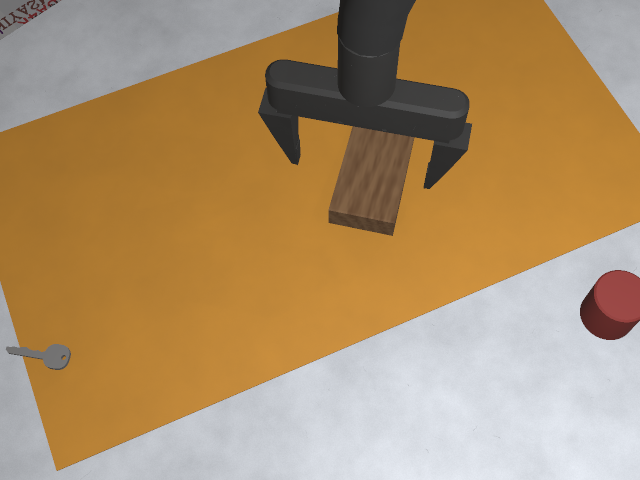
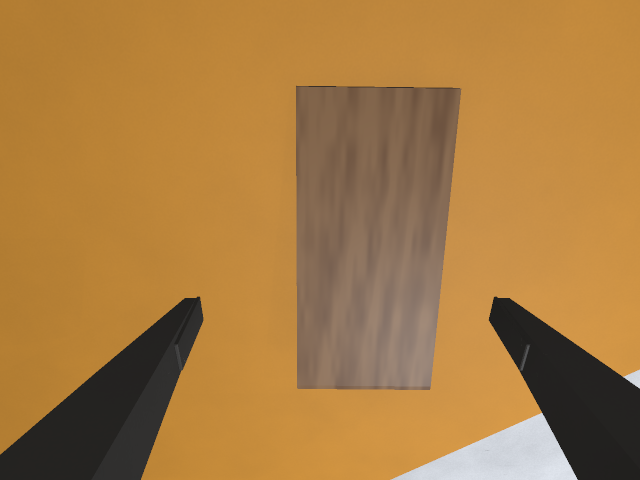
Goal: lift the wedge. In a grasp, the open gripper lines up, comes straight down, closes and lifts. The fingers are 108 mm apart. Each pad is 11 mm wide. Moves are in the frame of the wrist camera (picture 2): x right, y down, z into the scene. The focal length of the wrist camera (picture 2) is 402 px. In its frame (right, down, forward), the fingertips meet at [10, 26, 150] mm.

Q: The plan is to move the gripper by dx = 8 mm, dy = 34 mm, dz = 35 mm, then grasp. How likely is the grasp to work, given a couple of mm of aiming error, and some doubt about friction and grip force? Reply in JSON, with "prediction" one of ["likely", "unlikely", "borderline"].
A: {"prediction": "borderline"}

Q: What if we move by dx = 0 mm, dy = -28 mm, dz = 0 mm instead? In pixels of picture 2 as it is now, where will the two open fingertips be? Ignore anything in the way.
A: [202, 232] and [490, 232]

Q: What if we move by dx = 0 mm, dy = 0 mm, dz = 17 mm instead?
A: [214, 301] and [473, 301]
